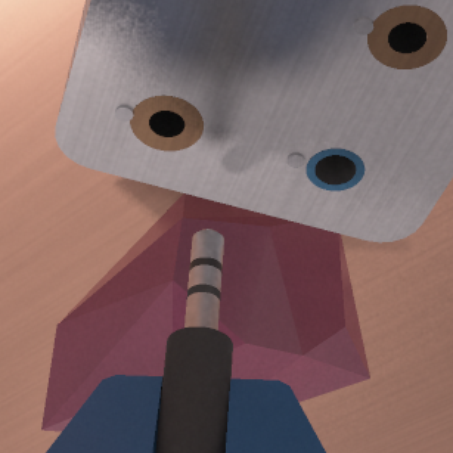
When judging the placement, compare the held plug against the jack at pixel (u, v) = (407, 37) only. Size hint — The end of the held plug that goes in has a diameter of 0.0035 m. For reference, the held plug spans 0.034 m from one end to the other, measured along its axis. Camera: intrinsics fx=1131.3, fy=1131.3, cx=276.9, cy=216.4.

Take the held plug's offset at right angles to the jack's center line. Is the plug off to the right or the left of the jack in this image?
The left
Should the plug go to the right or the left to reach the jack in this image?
The right
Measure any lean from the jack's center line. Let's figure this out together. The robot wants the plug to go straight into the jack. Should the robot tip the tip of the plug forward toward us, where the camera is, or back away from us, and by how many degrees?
Back away from us, 6 degrees.
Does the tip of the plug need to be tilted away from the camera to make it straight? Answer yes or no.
yes
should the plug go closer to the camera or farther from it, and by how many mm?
closer to the camera, 21.2 mm
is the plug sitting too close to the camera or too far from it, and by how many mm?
too far from the camera, 21.2 mm
